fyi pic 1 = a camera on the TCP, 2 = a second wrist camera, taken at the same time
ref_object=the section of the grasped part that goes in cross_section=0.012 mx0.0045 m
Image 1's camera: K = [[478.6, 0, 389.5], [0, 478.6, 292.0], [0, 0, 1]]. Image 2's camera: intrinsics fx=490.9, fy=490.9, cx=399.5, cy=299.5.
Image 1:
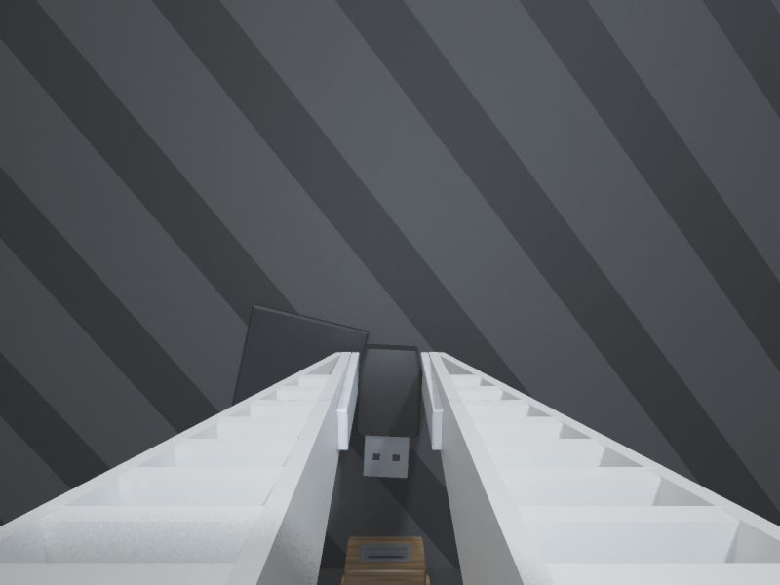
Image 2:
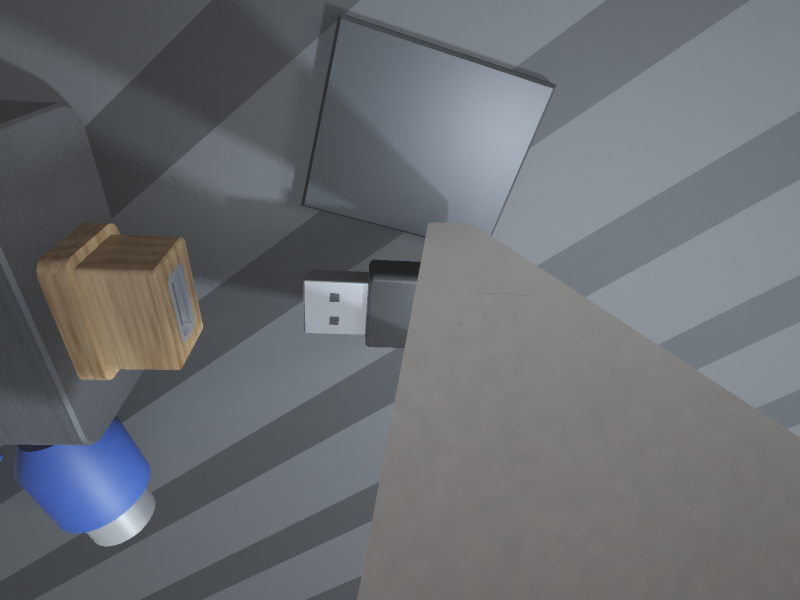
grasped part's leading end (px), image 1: [385, 473]
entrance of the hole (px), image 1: [385, 552]
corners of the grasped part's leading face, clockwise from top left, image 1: [363, 468], [406, 470], [407, 478], [362, 476]
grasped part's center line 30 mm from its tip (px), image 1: [390, 366]
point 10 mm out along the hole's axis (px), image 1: [385, 519]
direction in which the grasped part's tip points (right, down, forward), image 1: [-0.05, 0.99, 0.10]
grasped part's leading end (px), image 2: [304, 301]
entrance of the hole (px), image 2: [182, 303]
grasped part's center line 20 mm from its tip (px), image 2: [408, 305]
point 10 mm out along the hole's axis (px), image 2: [236, 304]
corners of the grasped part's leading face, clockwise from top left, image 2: [305, 268], [306, 320], [304, 333], [303, 280]
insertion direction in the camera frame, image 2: [-1.00, -0.02, -0.04]
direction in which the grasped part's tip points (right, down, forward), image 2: [-0.99, -0.04, -0.11]
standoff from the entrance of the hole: 22 mm
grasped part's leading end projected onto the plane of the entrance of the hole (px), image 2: [185, 298]
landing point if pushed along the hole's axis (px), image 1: [385, 548]
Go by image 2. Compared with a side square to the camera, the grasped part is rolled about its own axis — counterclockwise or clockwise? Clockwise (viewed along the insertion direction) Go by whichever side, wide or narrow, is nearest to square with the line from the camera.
counterclockwise
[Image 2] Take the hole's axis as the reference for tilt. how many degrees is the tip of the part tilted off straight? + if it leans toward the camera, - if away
+4°
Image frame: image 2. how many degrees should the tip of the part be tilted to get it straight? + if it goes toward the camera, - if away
-4°
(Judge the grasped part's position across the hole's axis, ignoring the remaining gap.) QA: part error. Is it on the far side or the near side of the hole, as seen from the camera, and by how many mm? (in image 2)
Far side, 1 mm
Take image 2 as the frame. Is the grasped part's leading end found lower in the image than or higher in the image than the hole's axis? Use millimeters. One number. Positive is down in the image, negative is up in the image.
-1
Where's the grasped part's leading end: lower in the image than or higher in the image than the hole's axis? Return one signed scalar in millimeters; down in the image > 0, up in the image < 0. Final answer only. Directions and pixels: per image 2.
-1
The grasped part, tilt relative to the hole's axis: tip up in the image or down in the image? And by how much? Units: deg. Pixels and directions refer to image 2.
up, 1°
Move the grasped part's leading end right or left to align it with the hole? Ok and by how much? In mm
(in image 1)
0 mm
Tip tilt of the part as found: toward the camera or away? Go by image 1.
As found, the tip is tilted 3° toward the camera.
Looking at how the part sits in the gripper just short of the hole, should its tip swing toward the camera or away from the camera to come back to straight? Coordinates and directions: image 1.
Its tip should swing 3° away from the camera.
